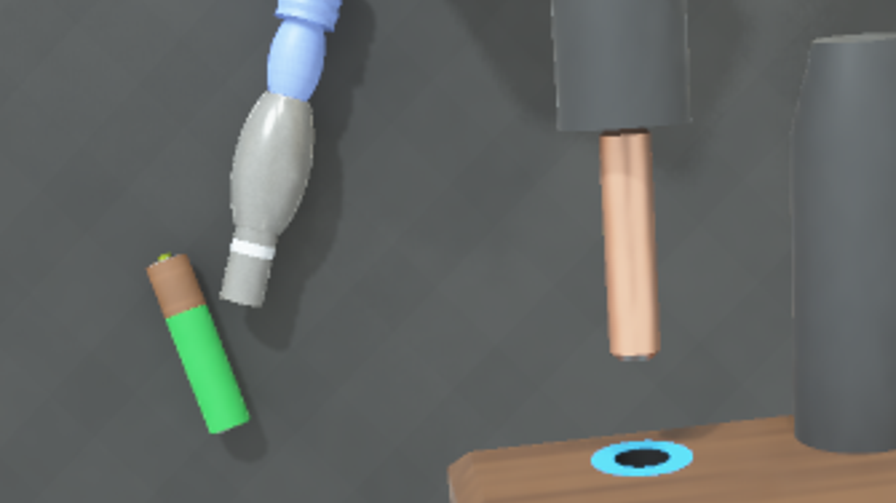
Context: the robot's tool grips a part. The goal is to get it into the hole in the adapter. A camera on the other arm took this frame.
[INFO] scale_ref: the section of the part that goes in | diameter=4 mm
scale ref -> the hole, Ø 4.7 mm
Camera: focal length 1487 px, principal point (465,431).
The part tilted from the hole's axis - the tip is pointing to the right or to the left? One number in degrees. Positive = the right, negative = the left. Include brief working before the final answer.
Tip at (635,358)
20 mm back along its center line: (623,99)
If it were straight, that would be at (623,101)
The difference has a component of 0.1 px to the left
At about 13.34 px/mm, that's 0.1 / 13.34 = 0.0 mm
Its rear end leans asin(0.0 / 20) = 0° that way
Answer: 0

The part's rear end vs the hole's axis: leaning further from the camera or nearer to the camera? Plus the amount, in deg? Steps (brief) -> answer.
If it were straight, the part would be seen about 74° from end-on
It's seen about 79° from end-on
Its rear end leans 79 - 74 = 5° further from the camera, so its tip points nearer to the camera
Answer: further, 5 degrees

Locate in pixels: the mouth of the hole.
(642,458)

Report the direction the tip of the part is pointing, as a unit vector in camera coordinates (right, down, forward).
[0.07, 0.97, 0.22]

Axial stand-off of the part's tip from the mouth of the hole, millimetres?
8.5 mm

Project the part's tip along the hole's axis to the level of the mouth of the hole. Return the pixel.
(640,458)
